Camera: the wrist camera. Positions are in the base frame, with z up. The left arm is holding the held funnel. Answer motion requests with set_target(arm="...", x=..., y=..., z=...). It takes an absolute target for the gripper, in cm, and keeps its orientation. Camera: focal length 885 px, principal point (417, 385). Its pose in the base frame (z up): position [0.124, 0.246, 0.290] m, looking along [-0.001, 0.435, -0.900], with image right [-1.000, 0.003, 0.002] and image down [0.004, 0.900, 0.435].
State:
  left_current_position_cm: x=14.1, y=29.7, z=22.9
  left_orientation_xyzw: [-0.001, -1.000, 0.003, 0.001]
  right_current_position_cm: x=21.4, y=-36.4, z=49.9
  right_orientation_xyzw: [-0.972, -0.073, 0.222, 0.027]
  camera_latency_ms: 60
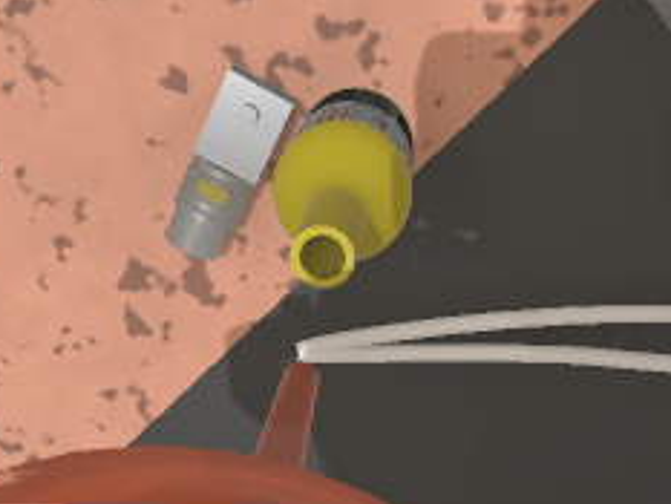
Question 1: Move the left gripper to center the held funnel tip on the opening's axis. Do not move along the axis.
set_target(arm="left", x=14.0, y=28.8, z=22.9)

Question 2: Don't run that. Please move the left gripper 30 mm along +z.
set_target(arm="left", x=14.1, y=29.7, z=25.9)
